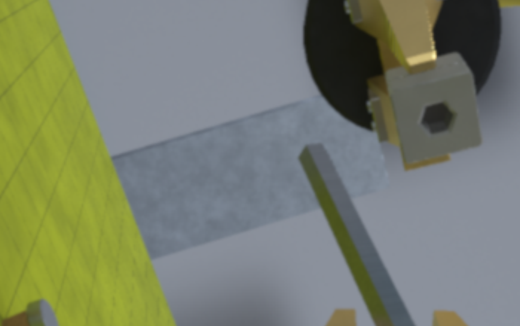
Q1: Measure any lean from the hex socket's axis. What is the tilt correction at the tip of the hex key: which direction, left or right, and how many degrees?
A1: Right, 13°
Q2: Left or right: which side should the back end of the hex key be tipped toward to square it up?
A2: Left
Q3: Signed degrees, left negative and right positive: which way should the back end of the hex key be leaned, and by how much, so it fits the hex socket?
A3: -13°
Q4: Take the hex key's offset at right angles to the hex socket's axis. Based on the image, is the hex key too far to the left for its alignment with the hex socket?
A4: Yes
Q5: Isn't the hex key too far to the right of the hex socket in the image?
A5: No
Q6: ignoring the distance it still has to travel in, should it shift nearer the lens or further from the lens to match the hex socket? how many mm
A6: nearer the lens, 2.9 mm
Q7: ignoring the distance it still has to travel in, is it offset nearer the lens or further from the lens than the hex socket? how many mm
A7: further from the lens, 2.9 mm
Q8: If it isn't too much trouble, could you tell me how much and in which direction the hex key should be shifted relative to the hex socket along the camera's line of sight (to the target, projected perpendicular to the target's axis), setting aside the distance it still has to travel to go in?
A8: 2.9 mm toward the camera
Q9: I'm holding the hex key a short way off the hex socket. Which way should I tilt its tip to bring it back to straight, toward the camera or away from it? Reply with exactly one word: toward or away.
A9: away
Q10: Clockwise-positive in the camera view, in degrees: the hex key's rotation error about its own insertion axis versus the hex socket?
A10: 15°
